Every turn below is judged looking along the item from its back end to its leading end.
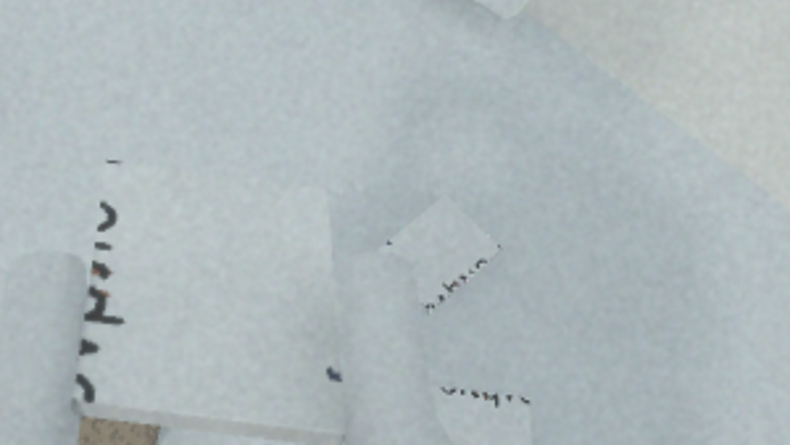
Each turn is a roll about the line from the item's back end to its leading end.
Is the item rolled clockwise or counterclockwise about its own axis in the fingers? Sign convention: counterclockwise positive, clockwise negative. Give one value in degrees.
-8

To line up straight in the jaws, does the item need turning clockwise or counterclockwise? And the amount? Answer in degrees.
8 deg counterclockwise
